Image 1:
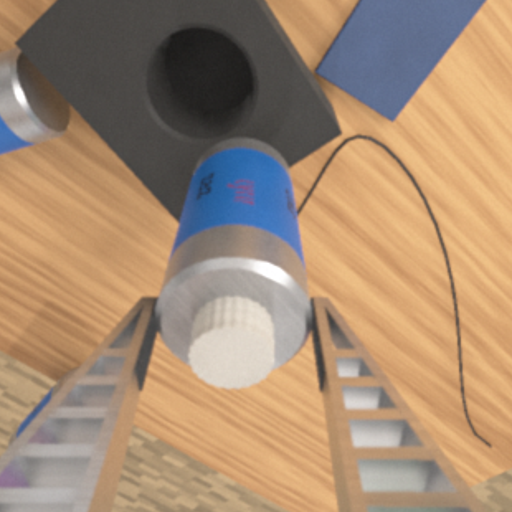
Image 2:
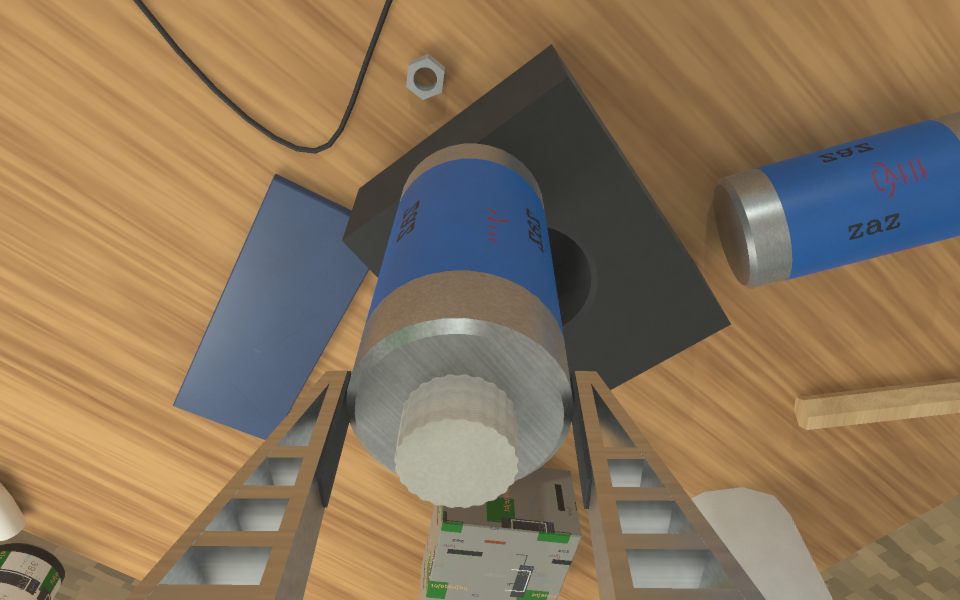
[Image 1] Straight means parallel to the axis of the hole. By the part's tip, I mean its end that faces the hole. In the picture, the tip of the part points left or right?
left
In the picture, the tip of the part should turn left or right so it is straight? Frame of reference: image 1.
right
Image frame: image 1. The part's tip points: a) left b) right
a
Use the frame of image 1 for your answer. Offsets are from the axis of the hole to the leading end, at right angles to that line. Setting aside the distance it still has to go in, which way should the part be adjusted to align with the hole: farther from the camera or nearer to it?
Nearer
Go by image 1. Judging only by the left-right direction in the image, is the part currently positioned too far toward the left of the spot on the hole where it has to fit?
No
